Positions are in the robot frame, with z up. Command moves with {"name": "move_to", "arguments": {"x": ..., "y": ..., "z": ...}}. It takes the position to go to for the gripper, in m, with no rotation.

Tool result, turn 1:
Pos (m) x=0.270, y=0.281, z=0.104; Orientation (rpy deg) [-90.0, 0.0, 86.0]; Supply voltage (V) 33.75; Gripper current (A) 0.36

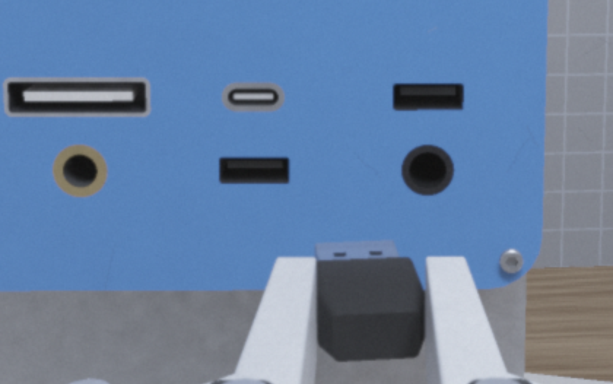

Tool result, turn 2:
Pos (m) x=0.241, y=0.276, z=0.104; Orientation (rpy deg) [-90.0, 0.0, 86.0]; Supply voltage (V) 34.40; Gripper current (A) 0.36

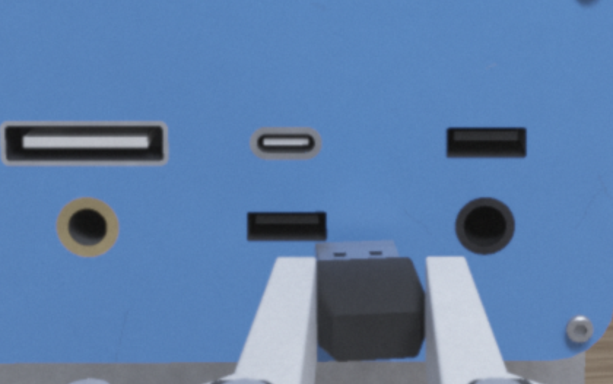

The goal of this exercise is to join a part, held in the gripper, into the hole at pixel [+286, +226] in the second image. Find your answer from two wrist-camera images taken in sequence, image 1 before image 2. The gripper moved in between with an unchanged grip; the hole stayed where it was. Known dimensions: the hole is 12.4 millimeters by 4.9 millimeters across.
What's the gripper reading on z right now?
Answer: 0.104 m
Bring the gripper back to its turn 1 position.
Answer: {"name": "move_to", "arguments": {"x": 0.270, "y": 0.281, "z": 0.104}}
